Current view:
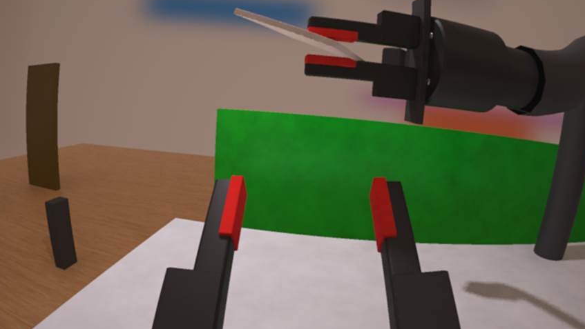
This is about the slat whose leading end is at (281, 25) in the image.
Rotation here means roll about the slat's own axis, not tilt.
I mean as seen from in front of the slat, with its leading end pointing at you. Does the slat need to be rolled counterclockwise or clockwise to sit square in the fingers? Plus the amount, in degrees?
18 degrees counterclockwise
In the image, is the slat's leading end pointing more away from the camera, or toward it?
Toward
